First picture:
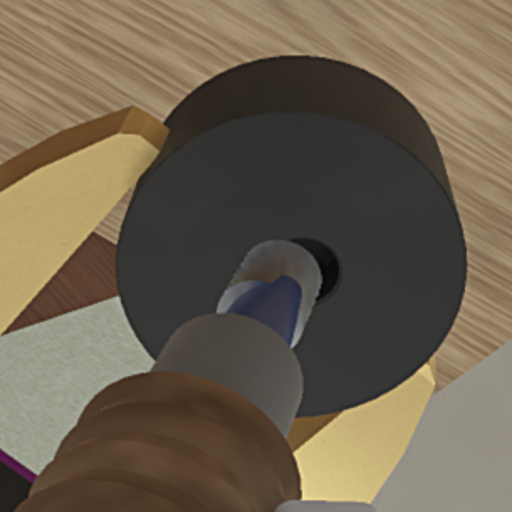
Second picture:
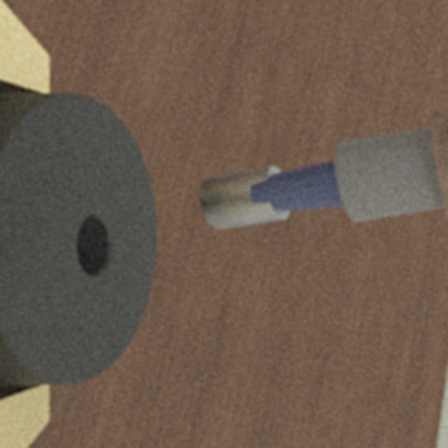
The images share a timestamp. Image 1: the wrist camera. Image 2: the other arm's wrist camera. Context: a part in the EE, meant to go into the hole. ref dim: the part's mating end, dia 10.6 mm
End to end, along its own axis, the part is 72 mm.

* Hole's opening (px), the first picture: [301, 273]
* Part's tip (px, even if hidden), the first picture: [281, 275]
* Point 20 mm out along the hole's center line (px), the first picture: [300, 342]
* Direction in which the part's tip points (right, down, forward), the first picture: [0.37, -0.45, 0.81]
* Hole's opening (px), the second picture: [95, 245]
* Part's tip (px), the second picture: [213, 203]
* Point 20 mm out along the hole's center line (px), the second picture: [210, 245]
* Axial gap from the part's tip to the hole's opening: 18.6 mm
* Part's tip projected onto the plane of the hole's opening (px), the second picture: [111, 202]
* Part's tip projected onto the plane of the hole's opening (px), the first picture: [284, 216]
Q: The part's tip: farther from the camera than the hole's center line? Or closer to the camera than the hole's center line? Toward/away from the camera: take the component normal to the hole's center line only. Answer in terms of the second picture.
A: Farther
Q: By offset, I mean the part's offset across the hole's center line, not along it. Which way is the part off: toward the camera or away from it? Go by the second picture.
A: Away from the camera, 5.3 mm.
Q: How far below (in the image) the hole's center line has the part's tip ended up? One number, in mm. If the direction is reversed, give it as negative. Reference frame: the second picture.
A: -8.1
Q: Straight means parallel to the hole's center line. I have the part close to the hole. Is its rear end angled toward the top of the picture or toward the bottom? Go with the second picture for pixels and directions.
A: Top
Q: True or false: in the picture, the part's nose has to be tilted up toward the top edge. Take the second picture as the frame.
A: True
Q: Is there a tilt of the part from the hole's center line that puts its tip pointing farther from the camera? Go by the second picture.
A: Yes
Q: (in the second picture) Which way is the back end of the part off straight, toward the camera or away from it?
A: Toward the camera, by 5°.
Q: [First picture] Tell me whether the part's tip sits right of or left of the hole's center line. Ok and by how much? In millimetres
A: Left, 2.8 mm
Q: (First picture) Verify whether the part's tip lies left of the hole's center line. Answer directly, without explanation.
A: Yes
